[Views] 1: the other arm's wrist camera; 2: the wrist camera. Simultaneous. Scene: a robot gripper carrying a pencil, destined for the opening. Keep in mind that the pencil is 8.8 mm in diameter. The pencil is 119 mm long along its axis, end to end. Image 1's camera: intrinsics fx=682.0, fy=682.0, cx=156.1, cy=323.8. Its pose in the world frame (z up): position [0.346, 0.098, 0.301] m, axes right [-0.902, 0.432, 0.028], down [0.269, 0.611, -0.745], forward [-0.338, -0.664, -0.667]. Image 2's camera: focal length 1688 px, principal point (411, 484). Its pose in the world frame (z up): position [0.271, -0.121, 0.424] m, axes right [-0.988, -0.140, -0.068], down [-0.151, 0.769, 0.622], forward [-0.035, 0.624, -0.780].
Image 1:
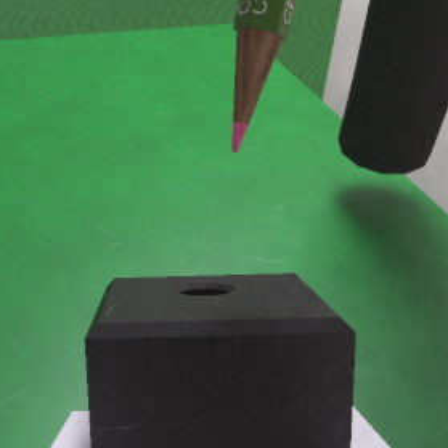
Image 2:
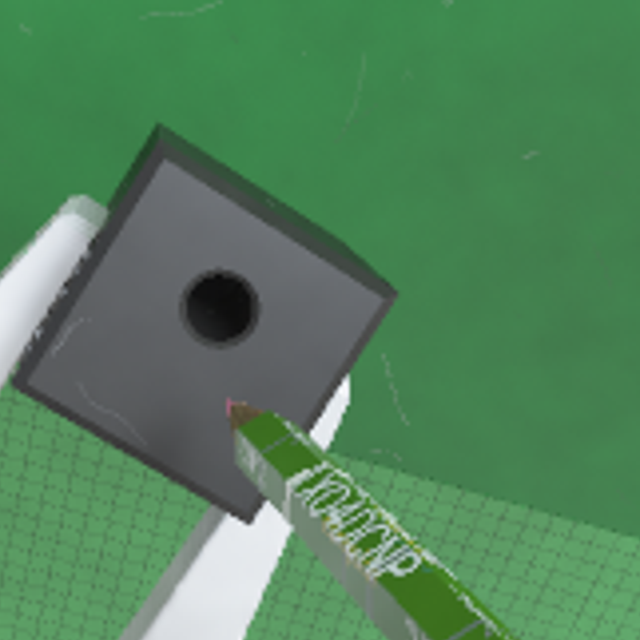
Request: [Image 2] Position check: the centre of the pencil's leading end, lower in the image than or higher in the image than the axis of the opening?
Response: lower

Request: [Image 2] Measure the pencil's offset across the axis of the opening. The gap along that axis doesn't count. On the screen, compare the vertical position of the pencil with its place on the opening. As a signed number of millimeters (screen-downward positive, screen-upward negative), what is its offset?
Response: +9 mm

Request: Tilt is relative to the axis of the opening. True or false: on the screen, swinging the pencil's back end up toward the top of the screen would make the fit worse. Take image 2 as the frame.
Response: False

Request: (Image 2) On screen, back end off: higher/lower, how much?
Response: Lower, 5°

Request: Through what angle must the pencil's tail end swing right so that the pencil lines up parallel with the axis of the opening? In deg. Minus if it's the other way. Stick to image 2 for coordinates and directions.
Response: -12

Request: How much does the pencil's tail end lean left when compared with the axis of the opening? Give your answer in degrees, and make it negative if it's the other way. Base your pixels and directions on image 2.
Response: -12

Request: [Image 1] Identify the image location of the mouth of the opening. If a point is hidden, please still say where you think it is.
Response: (204, 289)

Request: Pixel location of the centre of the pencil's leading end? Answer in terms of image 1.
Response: (234, 151)

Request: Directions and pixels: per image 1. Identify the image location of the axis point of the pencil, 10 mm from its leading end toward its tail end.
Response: (247, 89)

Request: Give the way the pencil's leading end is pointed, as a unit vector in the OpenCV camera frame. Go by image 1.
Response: [-0.19, 0.96, 0.21]

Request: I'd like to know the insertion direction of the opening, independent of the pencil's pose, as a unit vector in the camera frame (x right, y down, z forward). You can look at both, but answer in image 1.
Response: [0.03, 0.97, 0.25]

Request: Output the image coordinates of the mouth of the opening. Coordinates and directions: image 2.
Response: (219, 309)

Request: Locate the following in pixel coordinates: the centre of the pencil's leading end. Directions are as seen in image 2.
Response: (228, 403)

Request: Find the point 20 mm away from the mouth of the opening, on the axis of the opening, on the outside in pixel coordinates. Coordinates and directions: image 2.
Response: (225, 330)

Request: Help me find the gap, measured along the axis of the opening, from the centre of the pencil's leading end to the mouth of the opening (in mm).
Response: 25

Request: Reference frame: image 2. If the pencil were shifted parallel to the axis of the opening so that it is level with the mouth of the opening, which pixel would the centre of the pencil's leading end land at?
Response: (220, 370)

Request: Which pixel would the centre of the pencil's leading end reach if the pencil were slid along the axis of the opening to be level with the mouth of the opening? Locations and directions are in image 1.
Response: (234, 297)

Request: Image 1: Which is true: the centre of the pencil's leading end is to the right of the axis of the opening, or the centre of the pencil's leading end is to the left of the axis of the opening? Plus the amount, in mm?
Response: 5 mm right
